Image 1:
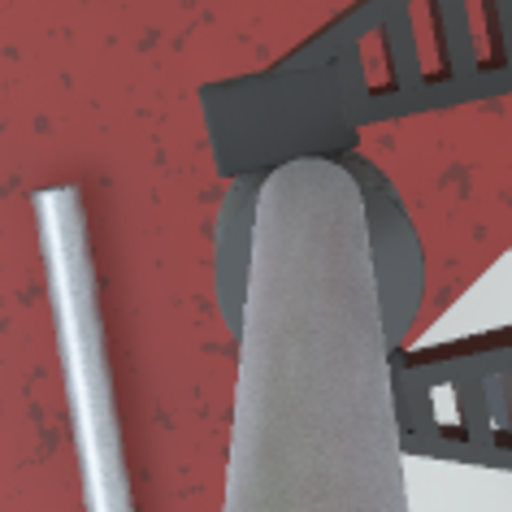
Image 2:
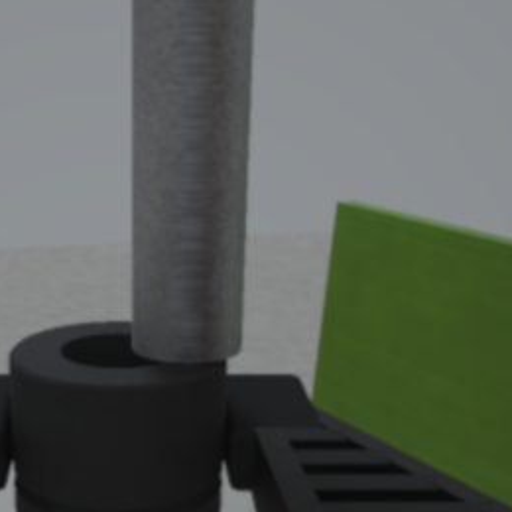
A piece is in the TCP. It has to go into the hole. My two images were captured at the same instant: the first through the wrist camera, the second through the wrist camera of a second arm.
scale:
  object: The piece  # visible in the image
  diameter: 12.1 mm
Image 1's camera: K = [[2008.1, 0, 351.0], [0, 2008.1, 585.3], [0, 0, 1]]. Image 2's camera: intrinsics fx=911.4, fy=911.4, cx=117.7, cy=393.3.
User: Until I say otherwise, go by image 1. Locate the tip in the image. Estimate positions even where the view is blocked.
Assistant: (310, 211)
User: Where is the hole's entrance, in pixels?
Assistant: (320, 277)
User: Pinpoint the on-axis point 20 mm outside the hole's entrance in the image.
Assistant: (328, 317)
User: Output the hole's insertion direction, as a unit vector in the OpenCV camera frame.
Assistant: [-0.06, -0.35, 0.93]
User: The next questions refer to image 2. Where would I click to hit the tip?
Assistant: (186, 347)
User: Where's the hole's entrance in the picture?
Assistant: (118, 349)
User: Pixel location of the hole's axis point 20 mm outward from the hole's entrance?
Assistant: (118, 166)
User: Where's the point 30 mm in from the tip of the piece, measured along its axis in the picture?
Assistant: (191, 60)
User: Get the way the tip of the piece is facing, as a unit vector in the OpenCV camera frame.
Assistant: [0.01, 0.95, 0.31]
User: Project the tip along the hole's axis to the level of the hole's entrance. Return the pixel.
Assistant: (186, 351)
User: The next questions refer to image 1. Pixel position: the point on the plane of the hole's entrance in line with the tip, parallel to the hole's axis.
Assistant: (310, 211)
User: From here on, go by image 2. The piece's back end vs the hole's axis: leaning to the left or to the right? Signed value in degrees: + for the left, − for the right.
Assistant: 0
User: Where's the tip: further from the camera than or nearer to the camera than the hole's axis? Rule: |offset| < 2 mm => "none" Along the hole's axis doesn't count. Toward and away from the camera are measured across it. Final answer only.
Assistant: none
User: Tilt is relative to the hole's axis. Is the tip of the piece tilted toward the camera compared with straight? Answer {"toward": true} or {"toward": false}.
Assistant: {"toward": true}
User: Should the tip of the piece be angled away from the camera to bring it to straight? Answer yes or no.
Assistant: yes
